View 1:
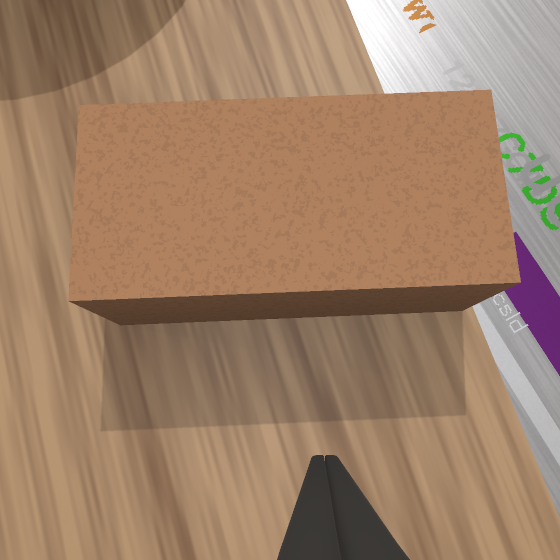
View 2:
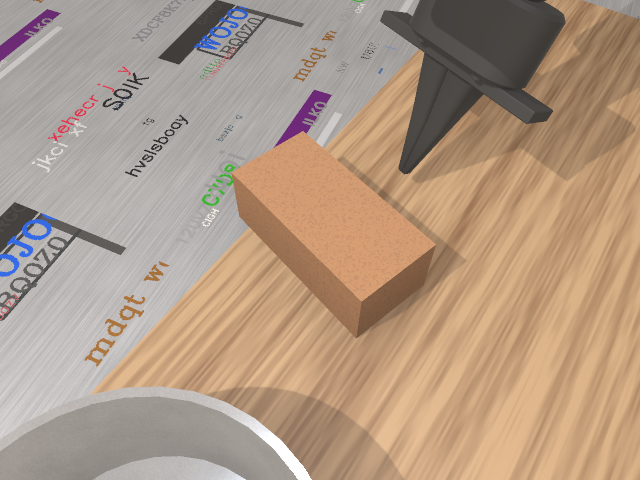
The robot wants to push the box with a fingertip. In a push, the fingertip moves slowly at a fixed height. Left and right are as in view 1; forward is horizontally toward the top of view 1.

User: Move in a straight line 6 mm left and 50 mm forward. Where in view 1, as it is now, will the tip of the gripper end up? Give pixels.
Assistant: (296, 249)

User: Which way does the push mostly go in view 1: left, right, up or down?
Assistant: up

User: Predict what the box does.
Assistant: It slides along with almost no turn.
